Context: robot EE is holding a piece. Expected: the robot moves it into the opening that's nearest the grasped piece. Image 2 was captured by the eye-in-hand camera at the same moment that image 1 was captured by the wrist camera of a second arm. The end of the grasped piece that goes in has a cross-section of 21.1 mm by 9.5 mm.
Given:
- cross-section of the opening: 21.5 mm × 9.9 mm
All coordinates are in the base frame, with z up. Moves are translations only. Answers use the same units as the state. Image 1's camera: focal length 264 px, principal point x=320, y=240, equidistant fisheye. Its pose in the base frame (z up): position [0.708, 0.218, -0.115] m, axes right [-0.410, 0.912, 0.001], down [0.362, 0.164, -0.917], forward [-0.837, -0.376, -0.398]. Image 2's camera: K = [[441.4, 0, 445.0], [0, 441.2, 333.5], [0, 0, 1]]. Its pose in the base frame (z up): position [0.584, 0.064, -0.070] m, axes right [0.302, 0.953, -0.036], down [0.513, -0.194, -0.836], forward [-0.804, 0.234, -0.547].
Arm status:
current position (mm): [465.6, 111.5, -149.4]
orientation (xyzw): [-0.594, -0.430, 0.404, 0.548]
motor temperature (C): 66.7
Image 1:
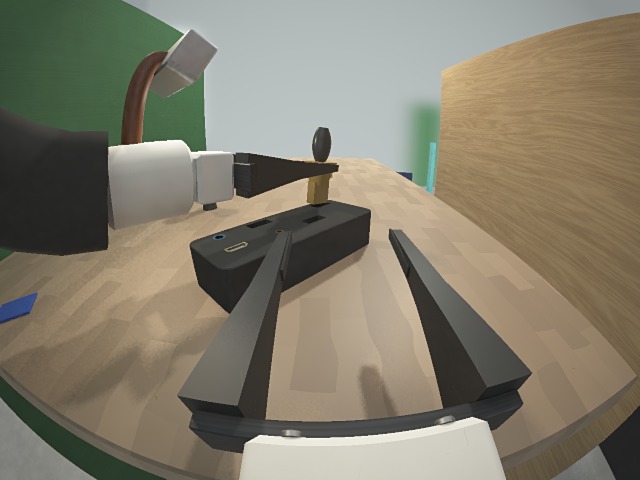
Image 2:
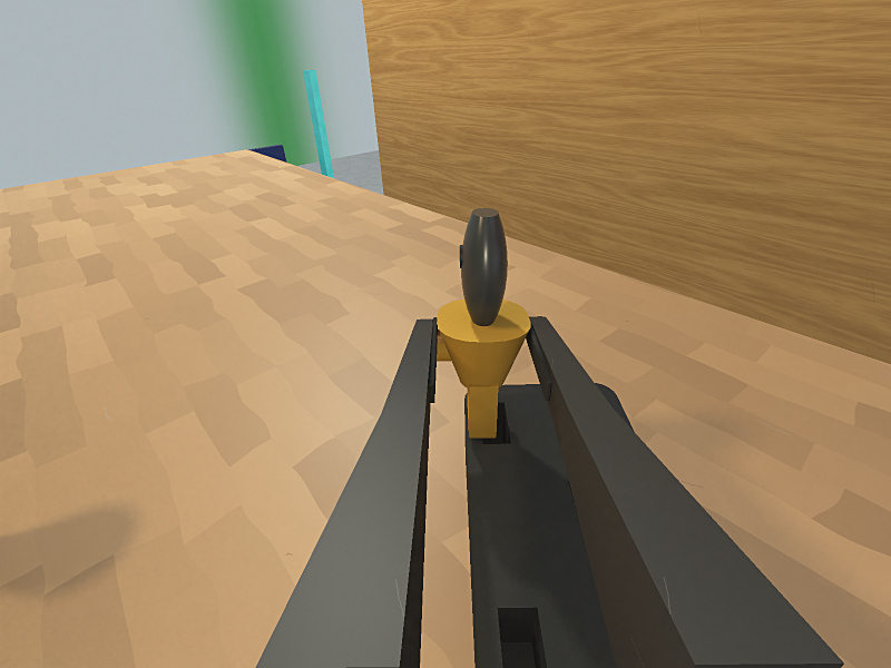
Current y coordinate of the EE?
111.5 mm
